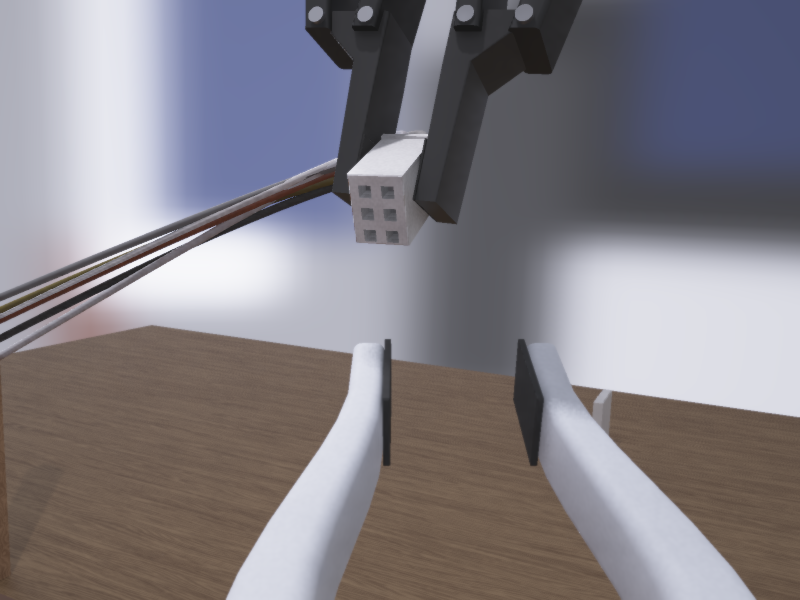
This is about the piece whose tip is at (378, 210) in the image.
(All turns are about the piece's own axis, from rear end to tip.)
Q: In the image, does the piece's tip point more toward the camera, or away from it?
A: toward
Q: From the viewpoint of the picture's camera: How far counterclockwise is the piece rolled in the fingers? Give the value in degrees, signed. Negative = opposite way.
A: 1
